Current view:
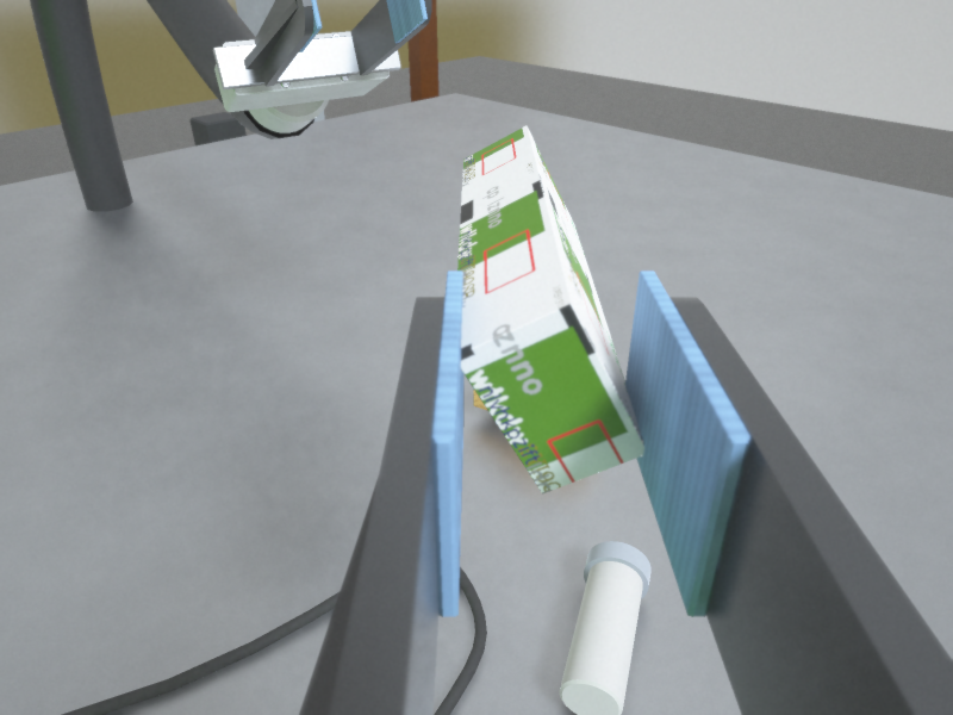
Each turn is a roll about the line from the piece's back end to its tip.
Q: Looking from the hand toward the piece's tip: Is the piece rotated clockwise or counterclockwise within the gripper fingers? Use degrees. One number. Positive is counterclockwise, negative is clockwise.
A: +28
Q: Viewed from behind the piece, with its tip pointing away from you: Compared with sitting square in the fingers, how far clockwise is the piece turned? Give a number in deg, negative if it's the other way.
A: -28
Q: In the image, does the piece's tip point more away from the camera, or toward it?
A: away
